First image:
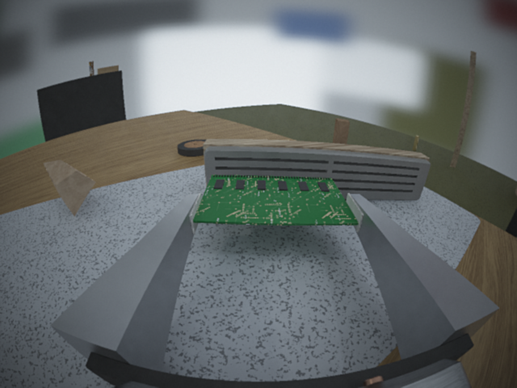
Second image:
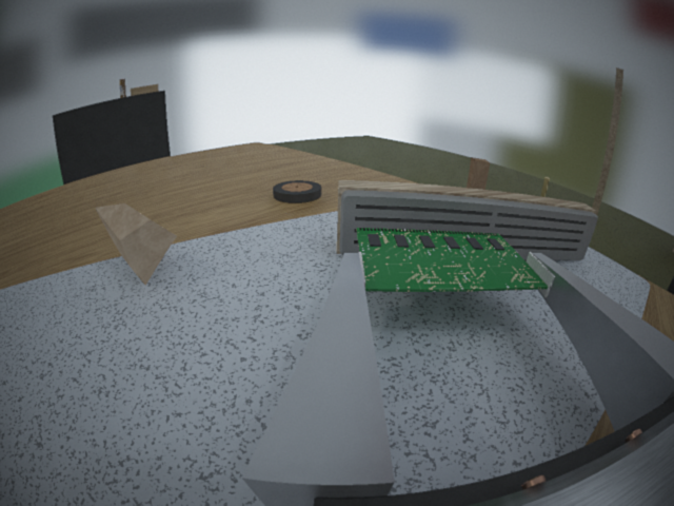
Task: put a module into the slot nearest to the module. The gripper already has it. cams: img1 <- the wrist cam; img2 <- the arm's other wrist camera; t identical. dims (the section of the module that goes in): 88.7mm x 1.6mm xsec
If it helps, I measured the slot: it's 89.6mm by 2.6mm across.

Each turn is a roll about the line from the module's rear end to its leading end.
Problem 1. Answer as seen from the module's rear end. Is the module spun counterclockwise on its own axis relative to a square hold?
no
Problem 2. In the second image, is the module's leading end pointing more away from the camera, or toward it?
away
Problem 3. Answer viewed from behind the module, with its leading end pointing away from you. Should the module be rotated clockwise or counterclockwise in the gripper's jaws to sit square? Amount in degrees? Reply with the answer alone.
counterclockwise, 2 deg
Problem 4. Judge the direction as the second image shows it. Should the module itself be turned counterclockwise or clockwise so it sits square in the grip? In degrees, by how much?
counterclockwise, 2 deg
